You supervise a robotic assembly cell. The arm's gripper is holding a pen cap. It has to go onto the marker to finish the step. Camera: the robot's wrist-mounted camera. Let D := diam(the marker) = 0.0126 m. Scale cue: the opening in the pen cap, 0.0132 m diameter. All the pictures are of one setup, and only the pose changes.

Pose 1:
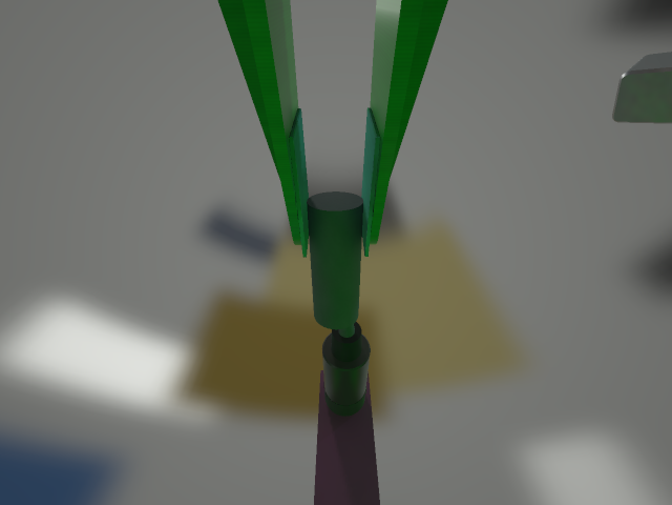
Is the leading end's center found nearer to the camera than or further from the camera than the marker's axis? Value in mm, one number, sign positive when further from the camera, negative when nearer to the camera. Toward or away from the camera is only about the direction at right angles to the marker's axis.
-2

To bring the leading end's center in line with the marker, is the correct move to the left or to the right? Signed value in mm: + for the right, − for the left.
4

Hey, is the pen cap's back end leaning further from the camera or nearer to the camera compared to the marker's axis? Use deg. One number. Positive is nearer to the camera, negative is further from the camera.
-8
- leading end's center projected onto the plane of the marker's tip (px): (336, 321)
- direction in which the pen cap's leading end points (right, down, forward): [0.01, 0.86, 0.50]

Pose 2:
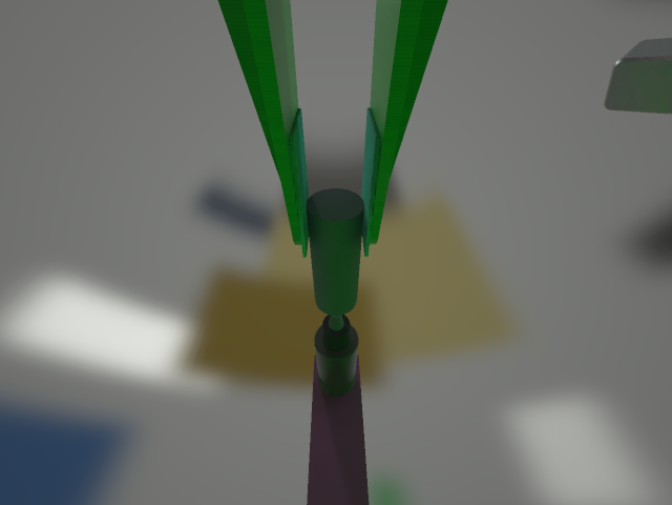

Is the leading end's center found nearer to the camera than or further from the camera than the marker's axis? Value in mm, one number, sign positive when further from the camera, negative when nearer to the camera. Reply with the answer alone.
0

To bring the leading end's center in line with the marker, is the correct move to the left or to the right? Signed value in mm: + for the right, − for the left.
0

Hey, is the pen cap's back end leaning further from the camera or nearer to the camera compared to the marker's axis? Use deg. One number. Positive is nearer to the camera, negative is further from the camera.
0
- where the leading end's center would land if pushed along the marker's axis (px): (336, 313)
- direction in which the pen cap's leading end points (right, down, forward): [0.01, 0.73, 0.69]

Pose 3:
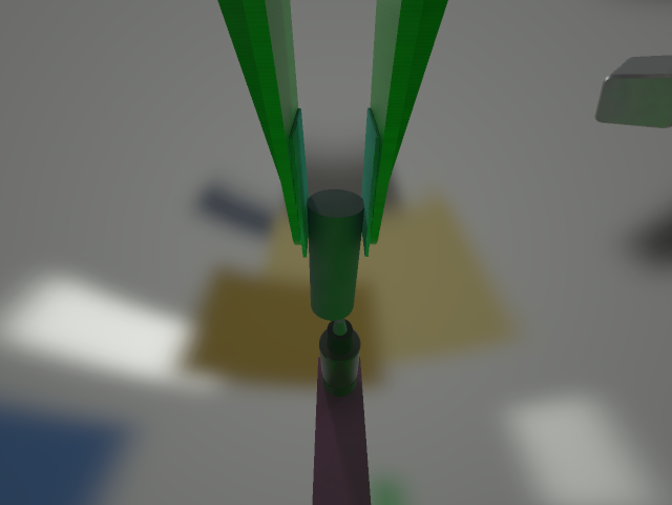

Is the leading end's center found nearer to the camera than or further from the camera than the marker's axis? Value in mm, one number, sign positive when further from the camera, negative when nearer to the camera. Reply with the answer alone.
-5

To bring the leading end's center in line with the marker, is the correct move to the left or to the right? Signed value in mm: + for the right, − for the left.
3

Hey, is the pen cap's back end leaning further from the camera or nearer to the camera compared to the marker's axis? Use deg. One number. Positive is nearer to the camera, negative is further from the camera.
-5
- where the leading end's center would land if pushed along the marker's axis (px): (332, 331)
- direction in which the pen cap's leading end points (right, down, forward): [-0.03, 0.78, 0.63]

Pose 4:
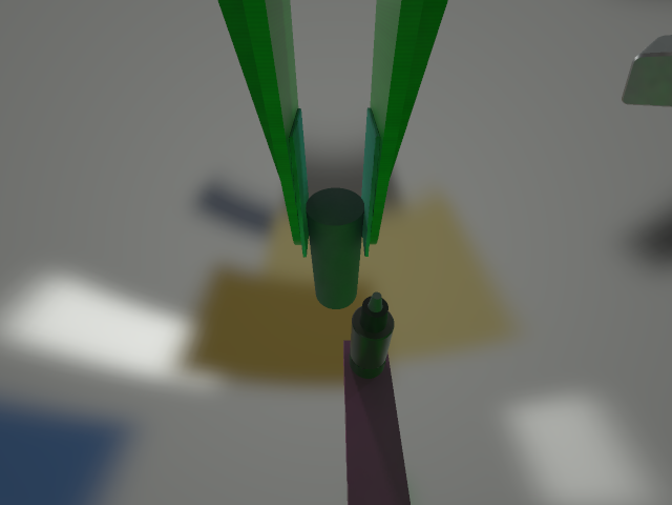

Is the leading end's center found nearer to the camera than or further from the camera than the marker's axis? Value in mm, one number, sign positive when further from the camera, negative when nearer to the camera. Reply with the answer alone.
-7

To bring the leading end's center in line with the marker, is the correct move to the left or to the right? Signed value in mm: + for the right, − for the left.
16

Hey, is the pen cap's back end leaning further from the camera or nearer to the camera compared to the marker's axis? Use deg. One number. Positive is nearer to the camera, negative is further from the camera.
5
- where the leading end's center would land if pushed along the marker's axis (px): (336, 306)
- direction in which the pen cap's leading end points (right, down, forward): [0.01, 0.66, 0.75]

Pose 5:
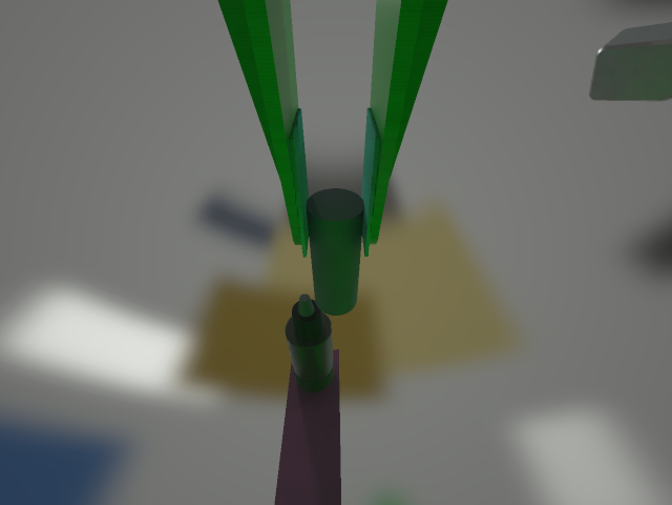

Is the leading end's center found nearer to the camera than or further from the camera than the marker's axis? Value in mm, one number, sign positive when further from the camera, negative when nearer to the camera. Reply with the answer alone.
-2

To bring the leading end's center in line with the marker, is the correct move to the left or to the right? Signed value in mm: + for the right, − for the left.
-12

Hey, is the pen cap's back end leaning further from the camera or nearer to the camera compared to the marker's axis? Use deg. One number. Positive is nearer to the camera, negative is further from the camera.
2
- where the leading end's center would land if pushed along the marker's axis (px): (336, 298)
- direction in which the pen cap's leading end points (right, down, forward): [0.01, 0.73, 0.69]

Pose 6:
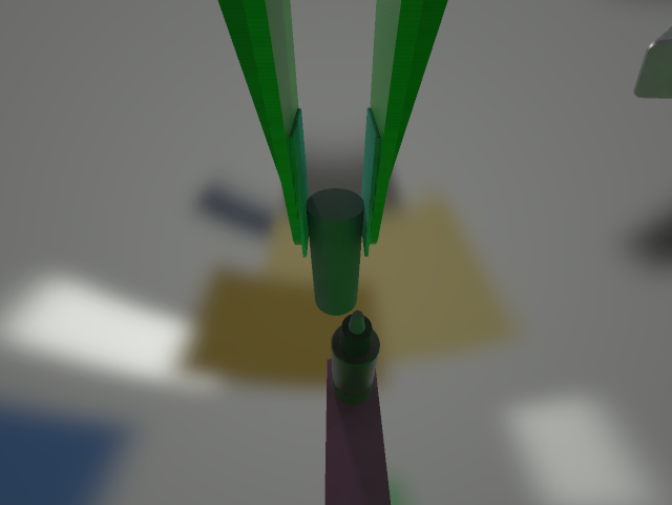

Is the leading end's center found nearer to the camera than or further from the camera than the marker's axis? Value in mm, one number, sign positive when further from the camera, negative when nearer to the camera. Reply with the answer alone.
6

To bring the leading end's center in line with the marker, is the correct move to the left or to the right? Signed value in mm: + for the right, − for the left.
8

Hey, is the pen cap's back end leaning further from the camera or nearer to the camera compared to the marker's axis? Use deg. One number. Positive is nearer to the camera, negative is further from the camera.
0
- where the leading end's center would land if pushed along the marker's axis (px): (336, 299)
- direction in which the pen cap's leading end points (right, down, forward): [0.01, 0.73, 0.69]

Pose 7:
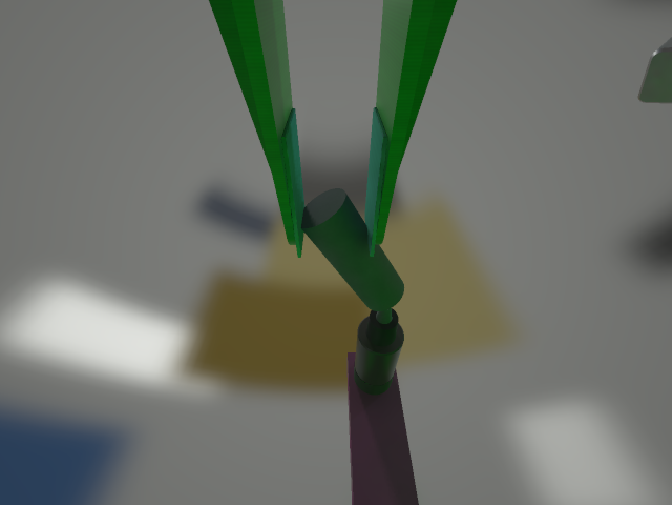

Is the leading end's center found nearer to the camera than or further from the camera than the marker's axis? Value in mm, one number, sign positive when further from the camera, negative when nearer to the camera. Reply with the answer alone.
-1

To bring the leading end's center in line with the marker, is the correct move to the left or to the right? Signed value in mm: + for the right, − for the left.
2
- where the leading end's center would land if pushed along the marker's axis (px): (381, 305)
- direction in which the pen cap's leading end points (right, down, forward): [0.51, 0.64, 0.57]
